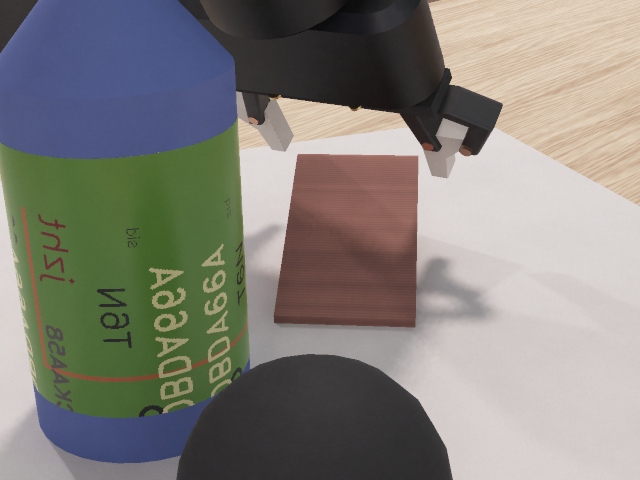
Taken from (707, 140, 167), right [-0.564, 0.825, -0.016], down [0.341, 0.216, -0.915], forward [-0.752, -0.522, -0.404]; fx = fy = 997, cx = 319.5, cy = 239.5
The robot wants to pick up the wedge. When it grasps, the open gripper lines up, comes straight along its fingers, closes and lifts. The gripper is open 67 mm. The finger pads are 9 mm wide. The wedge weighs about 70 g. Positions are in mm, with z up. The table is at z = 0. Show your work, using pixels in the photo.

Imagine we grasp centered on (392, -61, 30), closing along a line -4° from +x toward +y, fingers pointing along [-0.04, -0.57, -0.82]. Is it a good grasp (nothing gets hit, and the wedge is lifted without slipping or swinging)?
Open fingertips: (301, 200) and (401, 153)
Their height above the table: 30 mm
Way in: clear.
The fingers overlap it by 8 mm from their tips.
They meet a corner or a slope.
That's too steep for friction to hold.
Answer: No
